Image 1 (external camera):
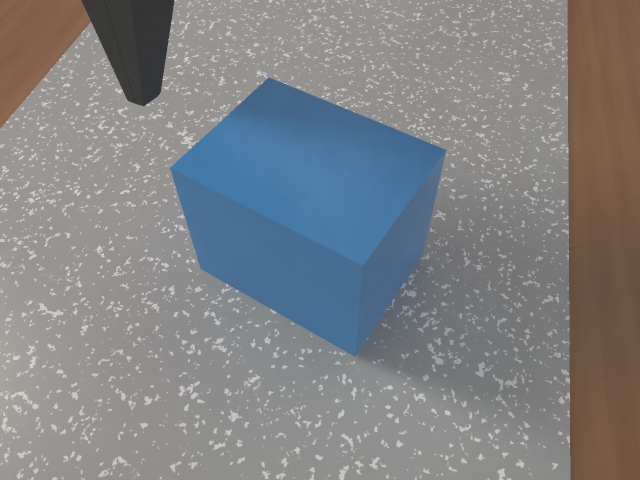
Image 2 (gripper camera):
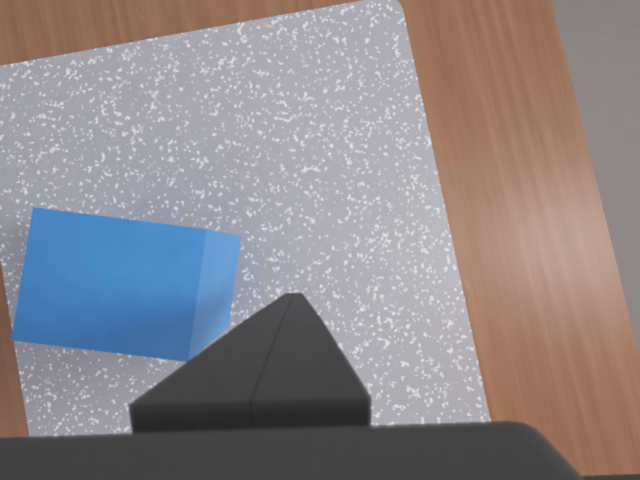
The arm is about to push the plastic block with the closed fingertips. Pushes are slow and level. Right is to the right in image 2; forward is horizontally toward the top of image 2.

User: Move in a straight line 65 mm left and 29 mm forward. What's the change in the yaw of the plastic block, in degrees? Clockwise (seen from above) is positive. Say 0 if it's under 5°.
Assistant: -22

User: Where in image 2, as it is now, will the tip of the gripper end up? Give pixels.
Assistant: [149, 239]

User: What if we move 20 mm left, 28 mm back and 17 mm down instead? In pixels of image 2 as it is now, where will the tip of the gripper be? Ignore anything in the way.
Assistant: [256, 353]

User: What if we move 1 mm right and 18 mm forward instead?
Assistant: [297, 263]
